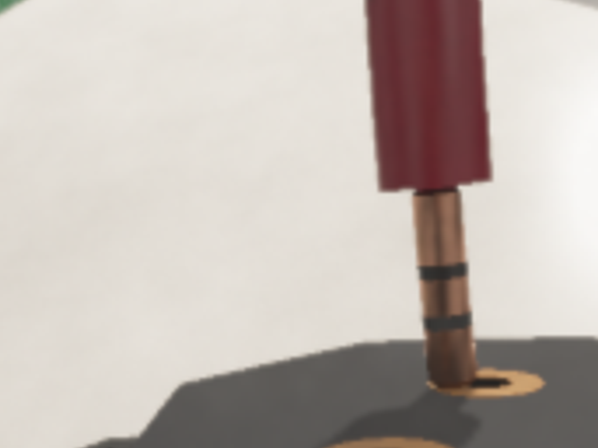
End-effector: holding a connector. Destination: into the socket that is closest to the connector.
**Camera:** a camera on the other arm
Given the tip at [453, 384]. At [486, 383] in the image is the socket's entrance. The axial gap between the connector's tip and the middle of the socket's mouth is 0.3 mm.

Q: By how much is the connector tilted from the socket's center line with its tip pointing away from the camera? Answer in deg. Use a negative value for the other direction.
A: 0
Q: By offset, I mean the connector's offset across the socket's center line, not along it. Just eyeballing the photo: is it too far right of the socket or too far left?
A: It's too far left.
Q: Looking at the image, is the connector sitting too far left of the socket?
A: Yes
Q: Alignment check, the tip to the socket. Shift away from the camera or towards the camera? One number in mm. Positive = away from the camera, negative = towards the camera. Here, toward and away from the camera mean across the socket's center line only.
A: 2
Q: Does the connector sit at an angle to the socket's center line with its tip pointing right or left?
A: right
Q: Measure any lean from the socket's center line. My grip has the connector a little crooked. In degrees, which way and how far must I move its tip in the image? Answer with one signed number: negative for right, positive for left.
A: 5°
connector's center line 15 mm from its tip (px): [434, 171]
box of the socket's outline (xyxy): [459, 377, 512, 389]
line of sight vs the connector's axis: 77°
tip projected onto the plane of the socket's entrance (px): [453, 388]
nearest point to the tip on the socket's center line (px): [486, 379]
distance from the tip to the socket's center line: 3 mm
